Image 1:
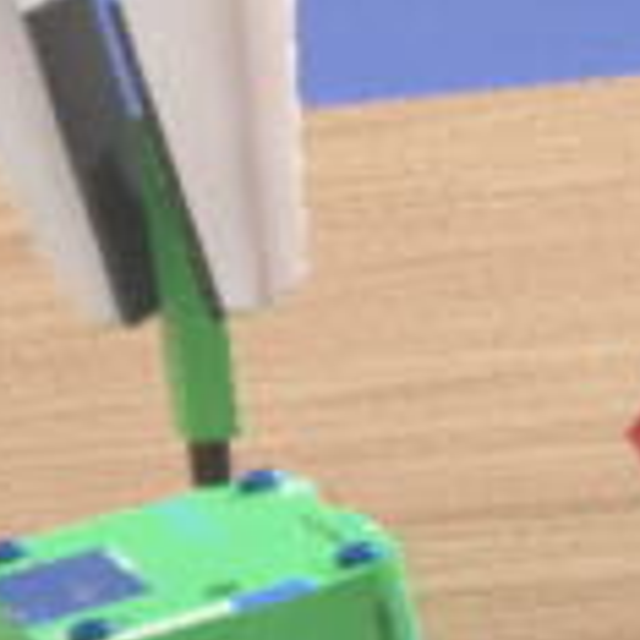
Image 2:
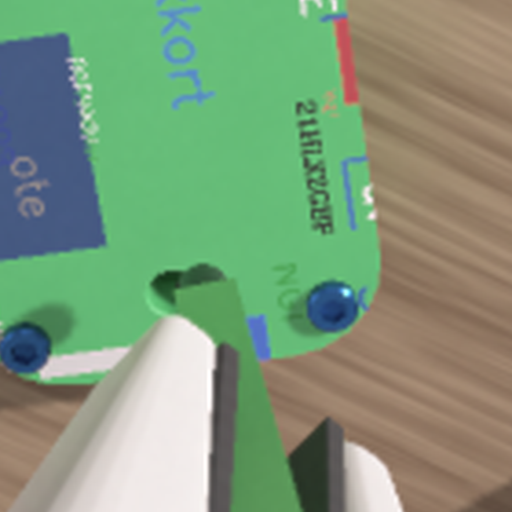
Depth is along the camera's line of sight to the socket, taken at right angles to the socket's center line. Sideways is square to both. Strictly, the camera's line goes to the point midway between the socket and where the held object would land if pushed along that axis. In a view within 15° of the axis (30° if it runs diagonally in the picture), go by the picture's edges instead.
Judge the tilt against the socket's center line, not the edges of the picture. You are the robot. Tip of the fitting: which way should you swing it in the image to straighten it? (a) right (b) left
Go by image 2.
a
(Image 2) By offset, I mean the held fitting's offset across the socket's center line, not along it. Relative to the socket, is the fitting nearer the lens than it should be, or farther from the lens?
Nearer
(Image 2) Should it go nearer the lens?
No
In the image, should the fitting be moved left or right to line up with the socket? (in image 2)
Left
